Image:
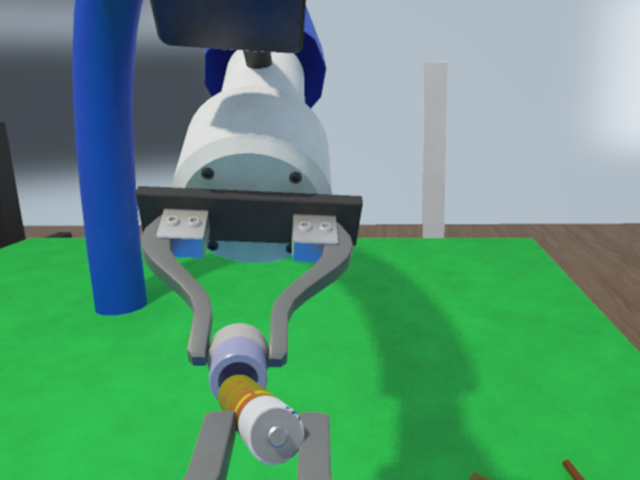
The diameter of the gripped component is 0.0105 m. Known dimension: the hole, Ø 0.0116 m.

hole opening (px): (238, 380)
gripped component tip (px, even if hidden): (238, 395)
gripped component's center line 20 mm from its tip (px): (252, 410)
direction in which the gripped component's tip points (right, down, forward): [-0.30, 0.11, 0.95]
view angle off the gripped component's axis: 13°
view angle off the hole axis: 24°
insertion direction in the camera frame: [-0.14, -0.16, 0.98]
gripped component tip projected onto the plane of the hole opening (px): (238, 371)

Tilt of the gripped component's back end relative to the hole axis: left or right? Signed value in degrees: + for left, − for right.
-9

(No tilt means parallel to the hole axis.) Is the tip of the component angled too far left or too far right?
Too far left

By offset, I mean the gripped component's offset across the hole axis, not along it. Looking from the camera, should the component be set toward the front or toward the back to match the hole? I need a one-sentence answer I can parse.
It should be set toward the back.

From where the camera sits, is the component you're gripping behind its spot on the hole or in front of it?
In front

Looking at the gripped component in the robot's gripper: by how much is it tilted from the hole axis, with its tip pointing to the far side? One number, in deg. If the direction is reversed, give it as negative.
+16

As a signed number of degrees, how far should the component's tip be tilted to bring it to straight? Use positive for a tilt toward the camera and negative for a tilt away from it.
+16°
